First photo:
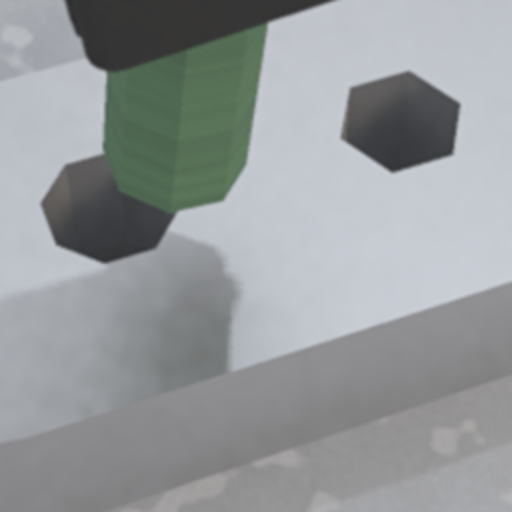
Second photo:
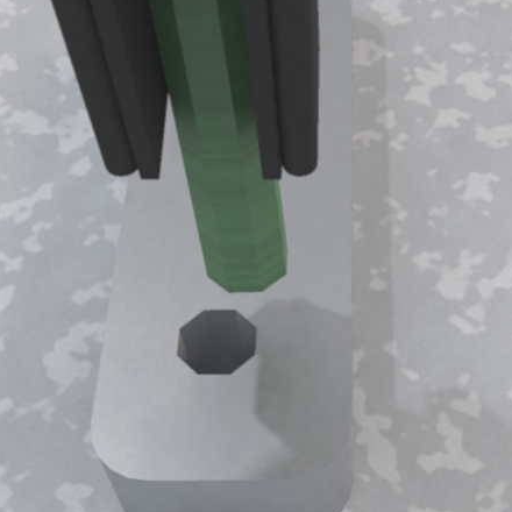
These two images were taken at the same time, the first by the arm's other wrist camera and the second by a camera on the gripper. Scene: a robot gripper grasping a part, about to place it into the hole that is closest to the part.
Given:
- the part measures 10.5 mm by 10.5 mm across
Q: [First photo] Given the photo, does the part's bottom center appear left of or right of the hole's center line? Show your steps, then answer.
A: Bottom at (175,156), hole at (110,206)
Gap along the axis ≈ 11.6 mm
Pushed straight in, it lands at (181,239)
Its miss has a component of 67.3 px right
Scale that way ≈ 11.87 px/mm
Offset = 67.3 / 11.87 = 5.7 mm
Answer: right

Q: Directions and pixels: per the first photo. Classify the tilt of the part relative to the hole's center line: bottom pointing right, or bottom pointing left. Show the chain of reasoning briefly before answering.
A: Bottom at (175,156)
10 mm back along its center line: (184,69)
If it were straight, that would be at (169,76)
The difference has a component of 15.7 px right
At about 13.55 px/mm, that's 15.7 / 13.55 = 1.2 mm
Its tail end leans asin(1.2 / 10) = 7° that way, so its bottom points left
Answer: left

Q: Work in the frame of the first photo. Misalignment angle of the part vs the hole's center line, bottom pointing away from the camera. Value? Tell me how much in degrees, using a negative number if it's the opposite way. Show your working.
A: If it were straight, the part would be seen about 36° from end-on
It's seen about 40° from end-on
Its tail end leans 40 - 36 = 4° away from the camera, so its bottom points toward the camera
Answer: -4

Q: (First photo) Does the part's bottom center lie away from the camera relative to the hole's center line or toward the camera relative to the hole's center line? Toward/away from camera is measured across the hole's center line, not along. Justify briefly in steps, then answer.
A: The first photo: bottom at (175,156), hole at (110,206)
The second photo: bottom at (248,264), hole at (217,341)
Let g be the gap along the axis, d the offset away from the first photo's camera, and s the offset to the right in the first photo
s ≈ 5.7 mm
In the first photo it looks 3.2 mm out along the axis: 0.58 g + 0.82 d - 0.03 s = 3.2
In the second photo it looks 6.2 mm across the axis (right is positive): -0.88 d + 0.47 s = 6.2
Solving: g = 11.5 mm, d = -4.0 mm
Answer: toward
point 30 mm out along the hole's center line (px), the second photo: (185,197)
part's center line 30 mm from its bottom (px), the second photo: (215,71)
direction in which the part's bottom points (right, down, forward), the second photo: [0.05, 0.63, 0.77]
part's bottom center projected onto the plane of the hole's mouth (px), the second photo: (256,314)

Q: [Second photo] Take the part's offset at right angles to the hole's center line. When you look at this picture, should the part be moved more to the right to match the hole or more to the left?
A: left

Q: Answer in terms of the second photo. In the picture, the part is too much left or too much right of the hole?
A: Too much right
